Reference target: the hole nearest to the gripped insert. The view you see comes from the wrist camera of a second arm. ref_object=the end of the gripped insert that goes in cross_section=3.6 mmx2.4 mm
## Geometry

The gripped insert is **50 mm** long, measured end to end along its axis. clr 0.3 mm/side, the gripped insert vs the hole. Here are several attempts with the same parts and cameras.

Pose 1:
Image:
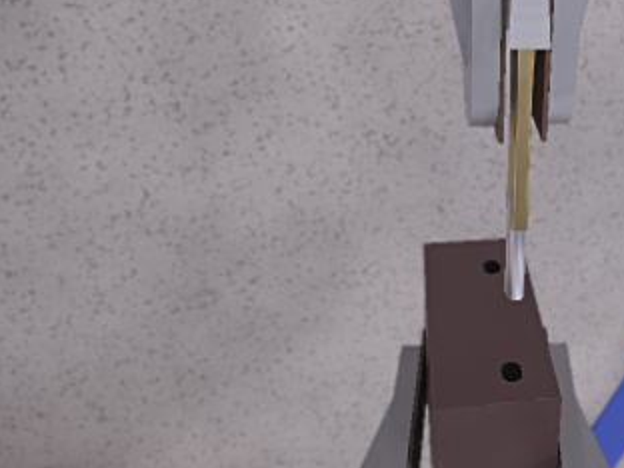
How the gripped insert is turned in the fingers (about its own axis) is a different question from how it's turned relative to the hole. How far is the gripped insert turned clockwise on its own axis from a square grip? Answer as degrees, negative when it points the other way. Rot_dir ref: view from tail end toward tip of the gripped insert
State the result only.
0
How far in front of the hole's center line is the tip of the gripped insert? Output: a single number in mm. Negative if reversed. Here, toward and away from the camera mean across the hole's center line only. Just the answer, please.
0.0

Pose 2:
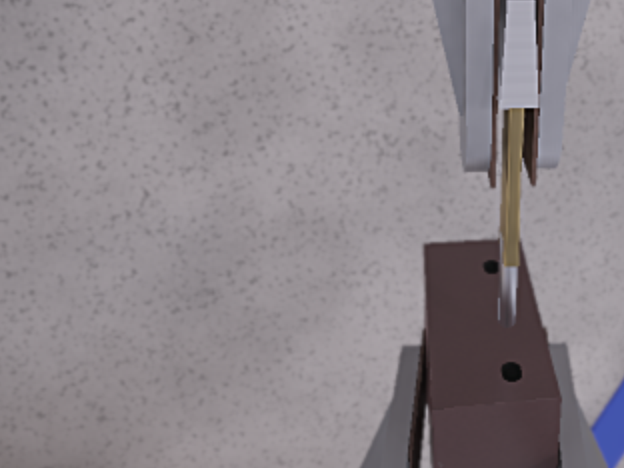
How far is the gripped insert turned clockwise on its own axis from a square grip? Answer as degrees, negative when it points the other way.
0
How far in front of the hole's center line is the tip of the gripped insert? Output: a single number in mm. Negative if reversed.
-6.1
